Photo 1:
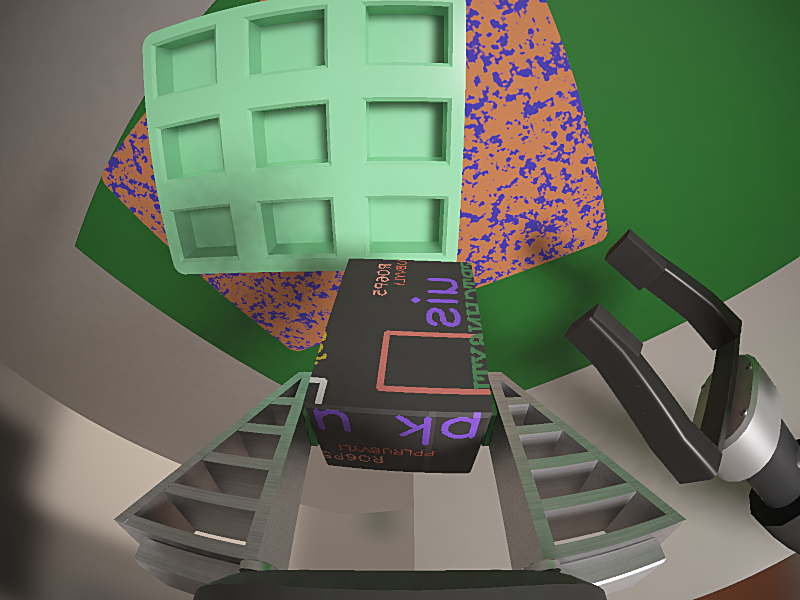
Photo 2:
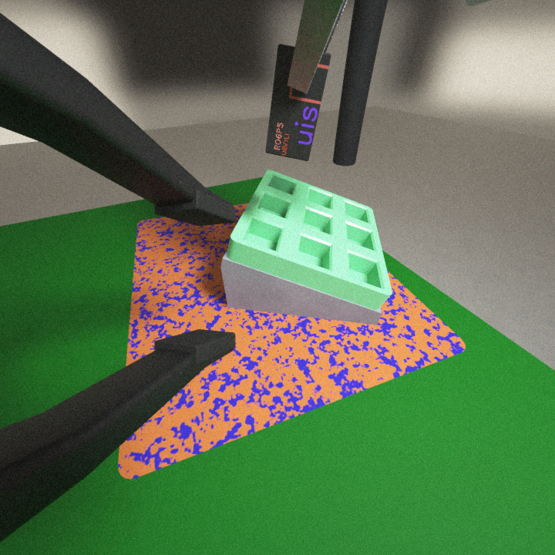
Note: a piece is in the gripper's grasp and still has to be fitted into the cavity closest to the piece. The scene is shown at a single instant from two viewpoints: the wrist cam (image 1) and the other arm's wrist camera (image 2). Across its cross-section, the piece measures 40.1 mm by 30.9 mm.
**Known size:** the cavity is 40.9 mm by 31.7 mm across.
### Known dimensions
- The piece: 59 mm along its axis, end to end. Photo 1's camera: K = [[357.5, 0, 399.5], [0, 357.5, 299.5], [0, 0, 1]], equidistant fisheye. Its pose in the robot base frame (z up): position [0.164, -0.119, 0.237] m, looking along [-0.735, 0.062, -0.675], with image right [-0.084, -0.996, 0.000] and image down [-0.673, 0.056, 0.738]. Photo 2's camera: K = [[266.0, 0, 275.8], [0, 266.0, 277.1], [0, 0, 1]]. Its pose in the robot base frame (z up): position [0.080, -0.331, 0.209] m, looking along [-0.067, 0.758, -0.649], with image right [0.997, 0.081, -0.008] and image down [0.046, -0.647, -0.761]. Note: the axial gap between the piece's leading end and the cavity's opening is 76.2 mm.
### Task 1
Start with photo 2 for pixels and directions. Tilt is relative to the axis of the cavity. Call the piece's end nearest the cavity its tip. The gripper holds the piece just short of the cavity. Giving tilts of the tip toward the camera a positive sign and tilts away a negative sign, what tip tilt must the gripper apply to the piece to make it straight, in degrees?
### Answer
-4.2°
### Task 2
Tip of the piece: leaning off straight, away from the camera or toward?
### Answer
Toward
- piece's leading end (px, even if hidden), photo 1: [409, 295]
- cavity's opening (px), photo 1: [406, 227]
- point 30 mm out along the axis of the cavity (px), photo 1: [407, 247]
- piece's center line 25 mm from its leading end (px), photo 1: [405, 347]
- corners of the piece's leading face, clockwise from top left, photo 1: [352, 259], [468, 263], [459, 328], [358, 324]
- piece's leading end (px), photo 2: [289, 151]
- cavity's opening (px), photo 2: [263, 232]
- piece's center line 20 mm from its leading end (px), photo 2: [294, 121]
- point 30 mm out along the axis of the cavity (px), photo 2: [272, 204]
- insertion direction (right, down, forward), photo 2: [-0.29, 0.69, 0.66]
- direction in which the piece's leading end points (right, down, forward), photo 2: [-0.15, 0.78, 0.61]
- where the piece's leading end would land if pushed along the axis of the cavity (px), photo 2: [263, 232]
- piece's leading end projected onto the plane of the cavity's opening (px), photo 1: [406, 227]
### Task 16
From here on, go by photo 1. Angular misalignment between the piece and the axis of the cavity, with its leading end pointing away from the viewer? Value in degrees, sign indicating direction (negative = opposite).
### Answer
-8.7
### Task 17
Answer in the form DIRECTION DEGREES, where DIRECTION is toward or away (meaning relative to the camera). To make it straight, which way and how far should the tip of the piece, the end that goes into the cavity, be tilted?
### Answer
away 8.7
